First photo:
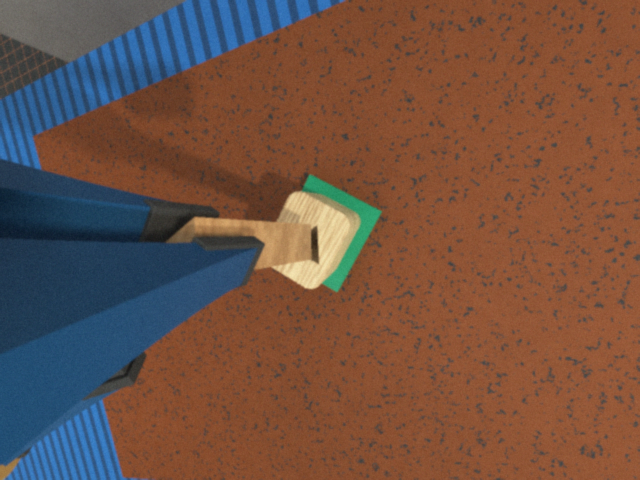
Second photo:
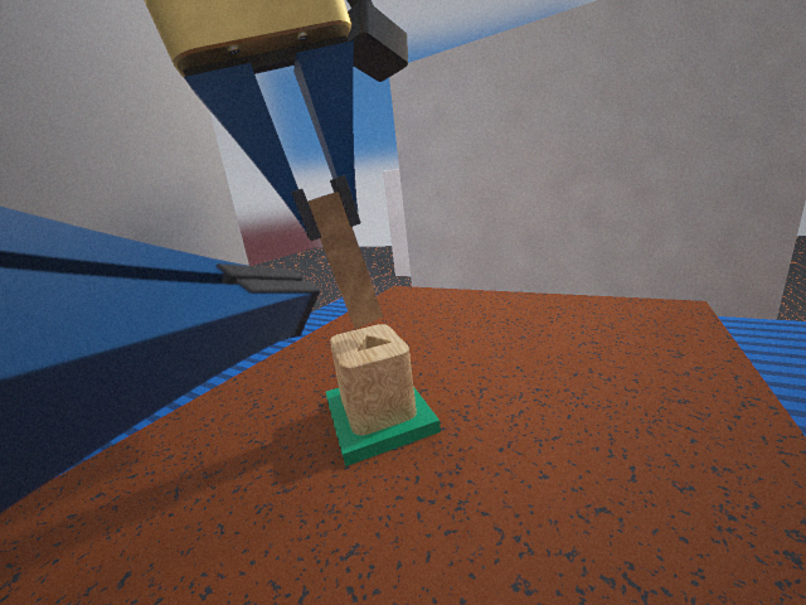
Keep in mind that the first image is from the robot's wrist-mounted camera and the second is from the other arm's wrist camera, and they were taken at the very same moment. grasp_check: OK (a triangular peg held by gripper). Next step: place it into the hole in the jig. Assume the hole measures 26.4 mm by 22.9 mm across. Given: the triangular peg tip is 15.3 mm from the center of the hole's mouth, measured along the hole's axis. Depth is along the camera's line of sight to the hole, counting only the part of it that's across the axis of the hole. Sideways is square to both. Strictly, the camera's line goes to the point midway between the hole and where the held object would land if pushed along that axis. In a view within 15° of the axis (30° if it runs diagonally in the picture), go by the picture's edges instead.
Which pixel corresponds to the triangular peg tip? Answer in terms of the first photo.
(302, 241)
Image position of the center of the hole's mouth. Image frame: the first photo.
(306, 245)
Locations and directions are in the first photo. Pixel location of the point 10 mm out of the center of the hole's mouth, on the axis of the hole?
(301, 247)
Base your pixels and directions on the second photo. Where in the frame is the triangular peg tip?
(367, 320)
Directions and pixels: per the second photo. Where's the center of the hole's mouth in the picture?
(371, 342)
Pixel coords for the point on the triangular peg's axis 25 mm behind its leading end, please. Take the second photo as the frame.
(355, 287)
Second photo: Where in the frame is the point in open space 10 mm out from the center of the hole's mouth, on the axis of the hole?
(369, 329)
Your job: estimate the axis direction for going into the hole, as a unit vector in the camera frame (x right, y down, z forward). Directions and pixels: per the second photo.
[0.11, 0.95, 0.30]
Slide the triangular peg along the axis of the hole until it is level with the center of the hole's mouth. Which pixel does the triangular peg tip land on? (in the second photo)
(370, 339)
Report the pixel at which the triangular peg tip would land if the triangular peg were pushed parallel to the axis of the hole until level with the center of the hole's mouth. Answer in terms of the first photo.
(309, 239)
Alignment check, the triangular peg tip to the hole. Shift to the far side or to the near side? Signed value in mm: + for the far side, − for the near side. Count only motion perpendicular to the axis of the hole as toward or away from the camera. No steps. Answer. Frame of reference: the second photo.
-4
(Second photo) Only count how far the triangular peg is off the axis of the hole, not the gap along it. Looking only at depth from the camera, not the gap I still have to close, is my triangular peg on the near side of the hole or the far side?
It's on the far side.
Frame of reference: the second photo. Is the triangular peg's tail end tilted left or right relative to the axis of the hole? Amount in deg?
10 degrees left
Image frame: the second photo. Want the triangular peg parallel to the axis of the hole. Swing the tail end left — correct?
no
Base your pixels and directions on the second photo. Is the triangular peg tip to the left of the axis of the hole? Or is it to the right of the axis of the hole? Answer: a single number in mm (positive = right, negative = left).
-1
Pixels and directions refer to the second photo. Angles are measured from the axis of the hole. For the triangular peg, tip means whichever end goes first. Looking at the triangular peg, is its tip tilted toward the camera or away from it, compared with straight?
away
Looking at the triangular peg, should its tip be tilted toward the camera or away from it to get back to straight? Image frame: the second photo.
toward
